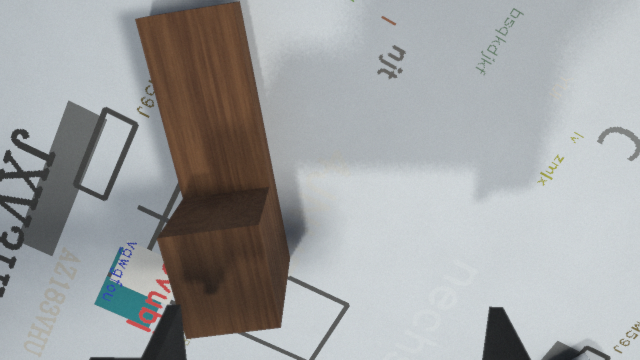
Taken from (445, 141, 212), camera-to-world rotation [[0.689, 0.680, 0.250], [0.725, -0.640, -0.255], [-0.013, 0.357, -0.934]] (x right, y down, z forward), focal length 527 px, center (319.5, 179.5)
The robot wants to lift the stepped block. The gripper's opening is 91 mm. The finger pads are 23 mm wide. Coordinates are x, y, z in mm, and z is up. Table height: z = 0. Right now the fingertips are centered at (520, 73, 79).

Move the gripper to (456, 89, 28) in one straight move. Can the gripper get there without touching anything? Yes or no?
Yes

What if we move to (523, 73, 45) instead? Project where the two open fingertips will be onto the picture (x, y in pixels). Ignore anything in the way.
(214, 281) and (463, 283)

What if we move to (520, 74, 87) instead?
(180, 349) and (493, 351)

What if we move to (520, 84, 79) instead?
(209, 313) and (514, 315)
